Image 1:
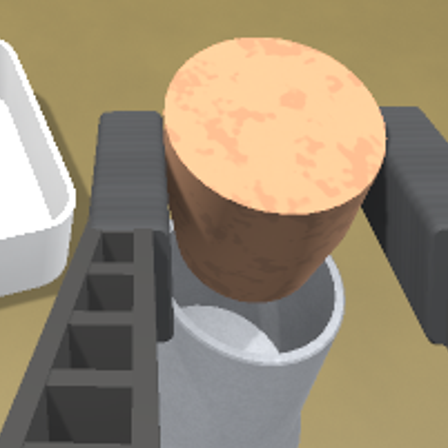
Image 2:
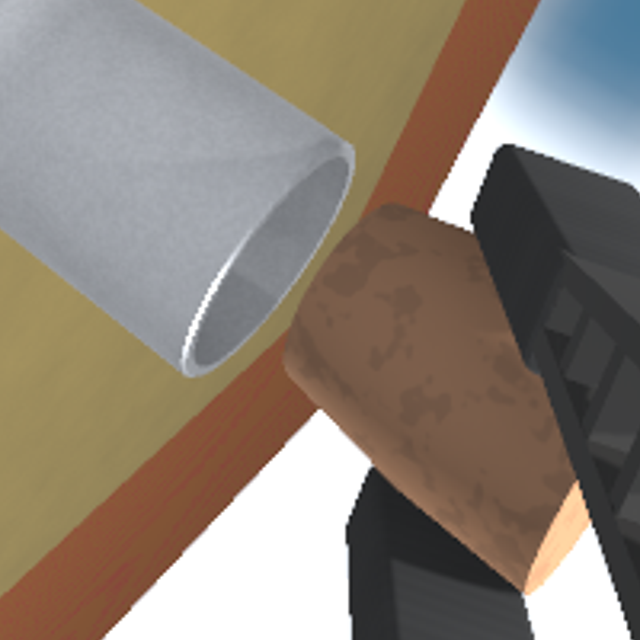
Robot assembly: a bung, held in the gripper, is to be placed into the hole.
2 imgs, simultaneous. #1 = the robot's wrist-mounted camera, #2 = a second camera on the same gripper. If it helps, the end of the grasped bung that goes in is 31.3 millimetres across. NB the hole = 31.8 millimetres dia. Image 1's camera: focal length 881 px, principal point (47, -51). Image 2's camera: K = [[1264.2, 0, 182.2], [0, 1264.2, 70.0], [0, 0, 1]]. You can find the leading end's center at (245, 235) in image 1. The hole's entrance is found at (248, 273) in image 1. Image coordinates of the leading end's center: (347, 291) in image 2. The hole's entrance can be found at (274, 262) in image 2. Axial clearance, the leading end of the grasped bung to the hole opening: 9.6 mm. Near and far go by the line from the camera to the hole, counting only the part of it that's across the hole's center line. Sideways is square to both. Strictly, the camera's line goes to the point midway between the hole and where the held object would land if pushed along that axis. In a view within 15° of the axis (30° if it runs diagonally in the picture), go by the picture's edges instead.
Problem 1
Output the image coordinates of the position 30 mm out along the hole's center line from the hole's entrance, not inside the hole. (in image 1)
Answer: (285, 165)
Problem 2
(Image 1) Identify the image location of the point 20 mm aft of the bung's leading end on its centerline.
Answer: (260, 173)
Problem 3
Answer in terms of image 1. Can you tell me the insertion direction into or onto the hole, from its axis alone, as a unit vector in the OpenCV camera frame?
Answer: [-0.07, 0.81, 0.58]
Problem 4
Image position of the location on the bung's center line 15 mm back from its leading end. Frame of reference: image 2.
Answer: (451, 359)
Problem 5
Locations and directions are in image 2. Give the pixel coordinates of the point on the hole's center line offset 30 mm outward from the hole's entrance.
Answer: (477, 411)
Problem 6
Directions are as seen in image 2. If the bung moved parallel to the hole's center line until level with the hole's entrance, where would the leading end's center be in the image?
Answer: (285, 246)
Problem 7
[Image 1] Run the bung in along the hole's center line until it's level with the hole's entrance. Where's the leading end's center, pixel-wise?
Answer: (235, 267)
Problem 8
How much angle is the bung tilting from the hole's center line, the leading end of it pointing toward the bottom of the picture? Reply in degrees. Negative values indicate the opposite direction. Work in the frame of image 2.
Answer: 2
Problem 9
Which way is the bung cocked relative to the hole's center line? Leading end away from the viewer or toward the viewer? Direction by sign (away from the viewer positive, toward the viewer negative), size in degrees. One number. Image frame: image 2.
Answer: 9
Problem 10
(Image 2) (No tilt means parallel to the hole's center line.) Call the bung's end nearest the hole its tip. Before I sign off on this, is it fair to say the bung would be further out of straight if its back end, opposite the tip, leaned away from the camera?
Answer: No
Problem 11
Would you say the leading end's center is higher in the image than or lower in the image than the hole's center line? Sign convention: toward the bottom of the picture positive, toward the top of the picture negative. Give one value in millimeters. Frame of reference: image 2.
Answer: -2.5
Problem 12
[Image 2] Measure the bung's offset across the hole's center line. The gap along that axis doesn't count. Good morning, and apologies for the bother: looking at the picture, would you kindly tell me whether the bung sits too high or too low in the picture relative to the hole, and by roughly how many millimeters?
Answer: Too high, by 2.5 mm
